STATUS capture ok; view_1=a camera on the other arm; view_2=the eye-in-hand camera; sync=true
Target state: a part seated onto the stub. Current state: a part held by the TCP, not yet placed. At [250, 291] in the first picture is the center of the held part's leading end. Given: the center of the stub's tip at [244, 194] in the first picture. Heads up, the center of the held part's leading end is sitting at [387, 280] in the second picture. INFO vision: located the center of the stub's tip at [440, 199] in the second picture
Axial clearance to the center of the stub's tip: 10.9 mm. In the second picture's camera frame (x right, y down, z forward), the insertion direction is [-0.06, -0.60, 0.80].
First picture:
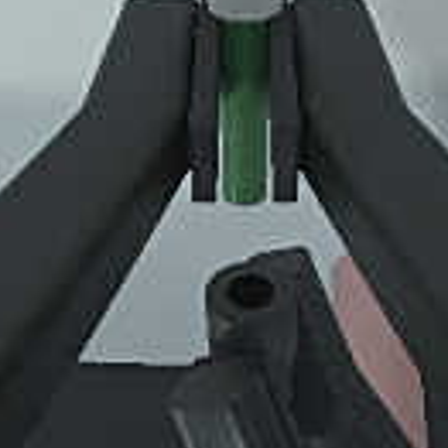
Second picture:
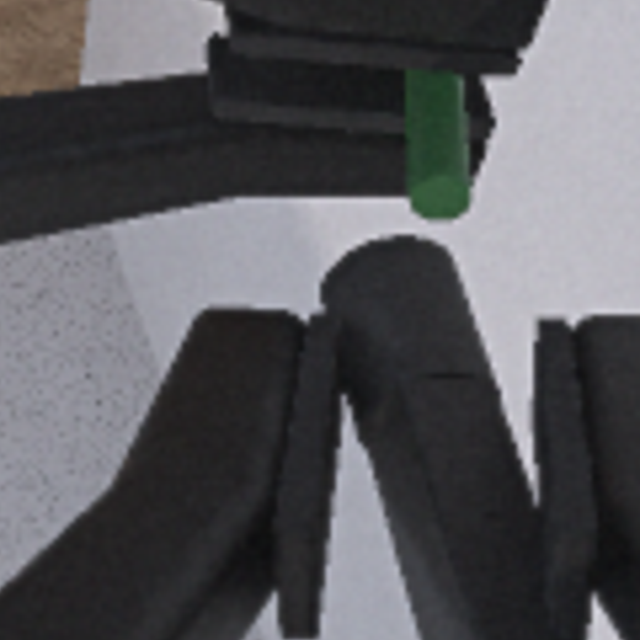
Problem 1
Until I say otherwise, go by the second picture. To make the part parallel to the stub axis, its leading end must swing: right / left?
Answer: right
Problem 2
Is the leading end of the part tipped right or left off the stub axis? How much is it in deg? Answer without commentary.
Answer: left, 12°
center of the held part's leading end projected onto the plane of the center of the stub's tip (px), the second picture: [385, 184]
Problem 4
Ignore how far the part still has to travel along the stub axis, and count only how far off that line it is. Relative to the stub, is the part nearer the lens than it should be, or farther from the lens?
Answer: Nearer
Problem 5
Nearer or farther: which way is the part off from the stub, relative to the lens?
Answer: Nearer
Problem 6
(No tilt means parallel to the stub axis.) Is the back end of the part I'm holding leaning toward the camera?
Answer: No.
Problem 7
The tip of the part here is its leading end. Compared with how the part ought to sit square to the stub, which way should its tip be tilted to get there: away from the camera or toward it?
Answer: Away from the camera
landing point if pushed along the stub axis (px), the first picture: [250, 217]
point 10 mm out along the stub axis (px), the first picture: [244, 262]
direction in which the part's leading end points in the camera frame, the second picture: [-0.26, -0.61, 0.75]
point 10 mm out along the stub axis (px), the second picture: [446, 287]
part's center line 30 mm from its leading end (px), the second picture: [490, 610]
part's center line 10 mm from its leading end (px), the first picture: [251, 341]
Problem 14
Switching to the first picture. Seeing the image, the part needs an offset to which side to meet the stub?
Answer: The left
